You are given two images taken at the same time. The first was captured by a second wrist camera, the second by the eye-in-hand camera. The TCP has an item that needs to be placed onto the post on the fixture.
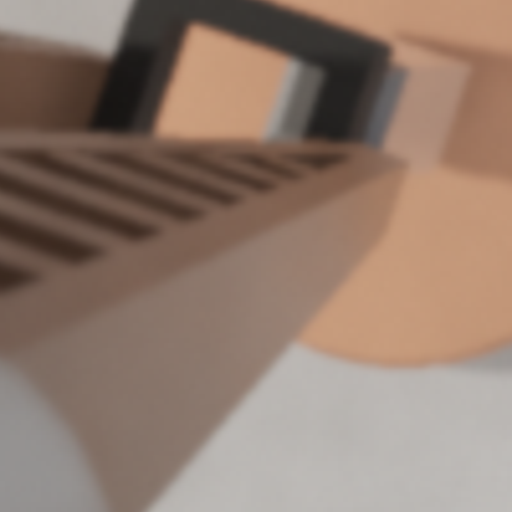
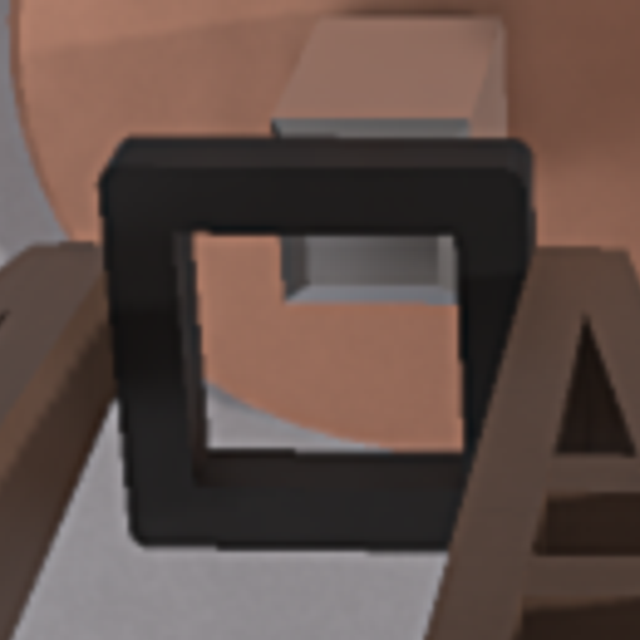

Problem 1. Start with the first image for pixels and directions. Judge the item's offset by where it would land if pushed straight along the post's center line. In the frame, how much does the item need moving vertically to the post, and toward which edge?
1 mm, toward the top edge
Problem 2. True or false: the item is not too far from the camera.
False
